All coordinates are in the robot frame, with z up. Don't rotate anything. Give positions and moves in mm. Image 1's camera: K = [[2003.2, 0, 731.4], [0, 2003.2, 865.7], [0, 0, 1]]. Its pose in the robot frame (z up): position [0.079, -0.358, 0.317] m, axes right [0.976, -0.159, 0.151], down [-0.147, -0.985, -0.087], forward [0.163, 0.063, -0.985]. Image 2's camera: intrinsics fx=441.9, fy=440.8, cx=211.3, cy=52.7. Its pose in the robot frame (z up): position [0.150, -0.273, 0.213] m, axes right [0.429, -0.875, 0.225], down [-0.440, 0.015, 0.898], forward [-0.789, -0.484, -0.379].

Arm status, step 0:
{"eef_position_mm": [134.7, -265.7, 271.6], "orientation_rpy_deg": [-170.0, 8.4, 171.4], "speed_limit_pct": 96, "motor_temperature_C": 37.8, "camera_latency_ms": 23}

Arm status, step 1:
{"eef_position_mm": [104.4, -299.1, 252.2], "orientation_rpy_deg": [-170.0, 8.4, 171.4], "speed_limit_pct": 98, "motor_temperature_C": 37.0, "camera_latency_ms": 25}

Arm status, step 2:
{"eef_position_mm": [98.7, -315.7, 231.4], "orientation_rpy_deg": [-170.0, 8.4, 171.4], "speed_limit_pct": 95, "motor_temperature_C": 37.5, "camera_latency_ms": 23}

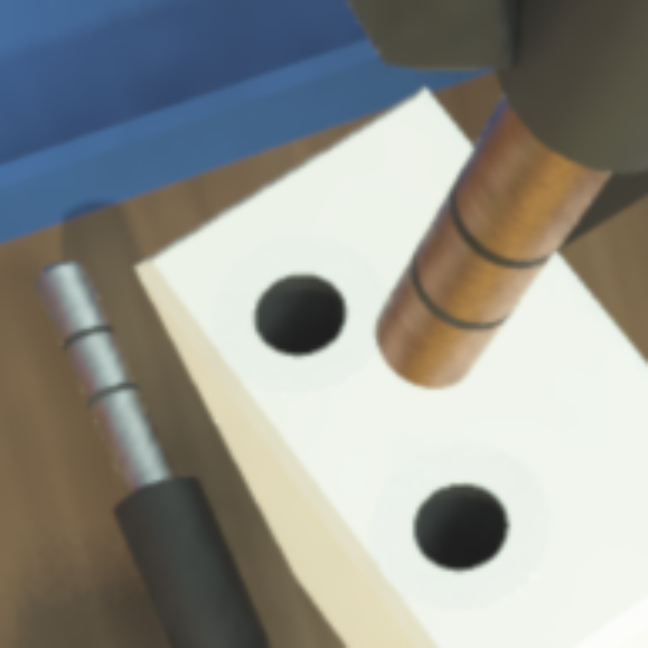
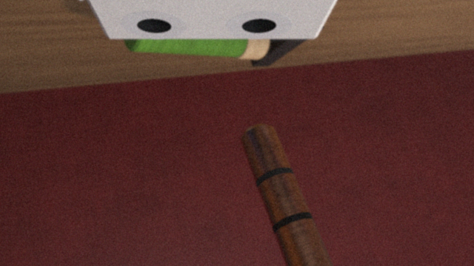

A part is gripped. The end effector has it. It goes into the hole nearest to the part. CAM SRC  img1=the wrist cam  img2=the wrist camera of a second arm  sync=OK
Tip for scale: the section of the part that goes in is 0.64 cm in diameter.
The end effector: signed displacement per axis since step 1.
[-5.7, -16.6, -20.8]
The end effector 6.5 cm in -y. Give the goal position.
[98.7, -380.7, 231.4]
